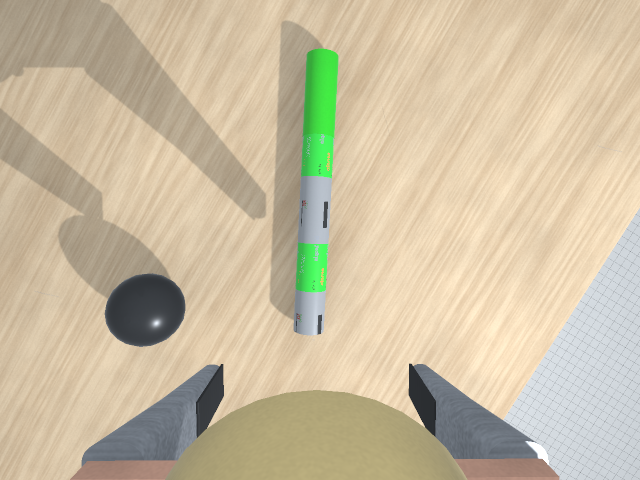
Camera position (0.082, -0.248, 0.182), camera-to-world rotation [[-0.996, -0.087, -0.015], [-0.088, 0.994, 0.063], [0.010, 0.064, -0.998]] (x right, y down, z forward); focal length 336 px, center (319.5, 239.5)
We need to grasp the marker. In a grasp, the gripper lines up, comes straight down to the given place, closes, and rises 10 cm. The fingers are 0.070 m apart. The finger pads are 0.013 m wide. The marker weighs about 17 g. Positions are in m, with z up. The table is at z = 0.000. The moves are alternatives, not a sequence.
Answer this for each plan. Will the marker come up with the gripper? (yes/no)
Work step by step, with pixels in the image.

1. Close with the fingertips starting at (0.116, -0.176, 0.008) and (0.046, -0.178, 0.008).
Open fingertips: (242, 350) and (374, 356)
Their height above the table: 0.008 m
Way in: clear.
Between the pads: nothing. They close 0.006 m to the side of it.
Answer: no

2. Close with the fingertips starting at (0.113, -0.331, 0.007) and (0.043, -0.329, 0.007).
Open fingertips: (270, 50) and (407, 67)
Their height above the table: 0.007 m
Way in: clear.
The fingers overlap it by 0.009 m from their tips.
Width at the pads: 0.015 m
Once gripped, the pads press on it head-on.
Weight: about 17 g
Center of mass: (315, 196), 0.068 m horizontally from the middle of where it's gripped
The pads can hold that.
Answer: yes

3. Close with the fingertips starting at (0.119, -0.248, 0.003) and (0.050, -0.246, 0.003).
Open fingertips: (246, 213) and (377, 228)
Their height above the table: 0.003 m
Way in: clear.
The fingers overlap it by 0.013 m from their tips.
Width at the pads: 0.016 m
Once gripped, the pads press on it head-on.
Weight: about 17 g
Center of mass: (315, 196), 0.013 m horizontally from the middle of where it's gripped
The pads can hold that.
Answer: yes

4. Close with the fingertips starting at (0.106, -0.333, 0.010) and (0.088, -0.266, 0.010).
Open fingertips: (283, 43) and (309, 183)
Their height above the table: 0.010 m
Way in: a finger hits the marker at (316, 181).
Answer: no

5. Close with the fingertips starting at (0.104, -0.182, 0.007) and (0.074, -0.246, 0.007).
Open fingertips: (264, 338) and (332, 225)
Their height above the table: 0.007 m
Way in: a finger hits the marker at (322, 218).
Answer: no
